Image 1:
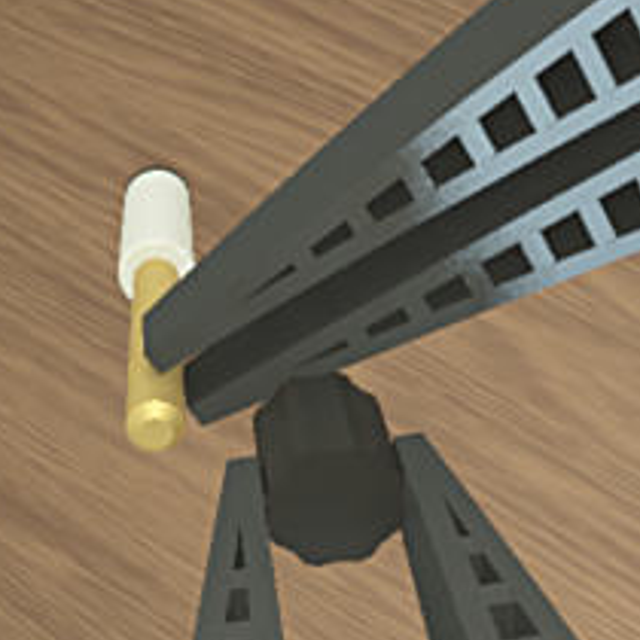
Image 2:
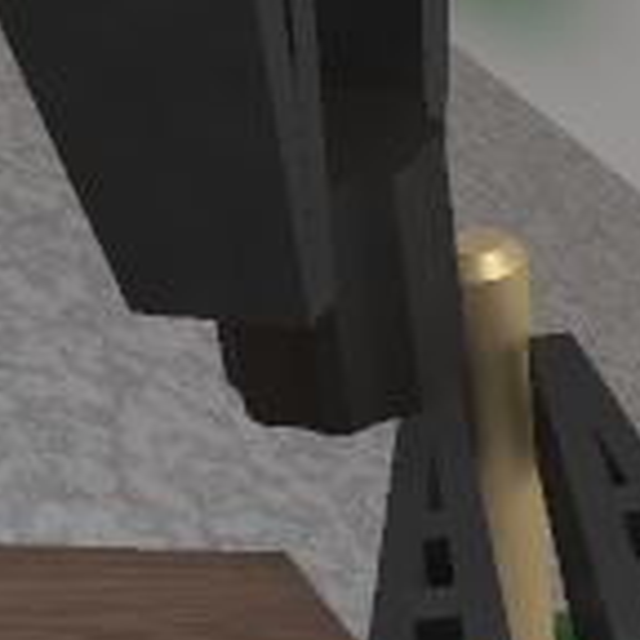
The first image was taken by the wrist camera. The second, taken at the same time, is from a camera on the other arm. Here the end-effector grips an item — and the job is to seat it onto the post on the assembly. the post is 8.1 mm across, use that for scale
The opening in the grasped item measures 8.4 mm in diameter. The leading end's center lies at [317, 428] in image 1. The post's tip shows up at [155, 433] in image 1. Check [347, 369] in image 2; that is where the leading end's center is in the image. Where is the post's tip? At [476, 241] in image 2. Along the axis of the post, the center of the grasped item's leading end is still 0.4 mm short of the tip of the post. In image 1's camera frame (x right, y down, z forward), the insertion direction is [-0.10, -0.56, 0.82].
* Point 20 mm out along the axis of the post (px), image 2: [455, 19]
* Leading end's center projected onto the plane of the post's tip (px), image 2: [348, 373]
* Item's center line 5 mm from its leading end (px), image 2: [338, 312]
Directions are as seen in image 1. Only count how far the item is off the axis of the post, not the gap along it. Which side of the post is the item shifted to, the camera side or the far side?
The far side, 2.0 mm.
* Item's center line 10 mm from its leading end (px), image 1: [326, 468]
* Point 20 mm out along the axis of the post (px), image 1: [156, 520]
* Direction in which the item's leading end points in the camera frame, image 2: [0.10, 0.84, 0.54]
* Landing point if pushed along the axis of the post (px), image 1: [316, 426]
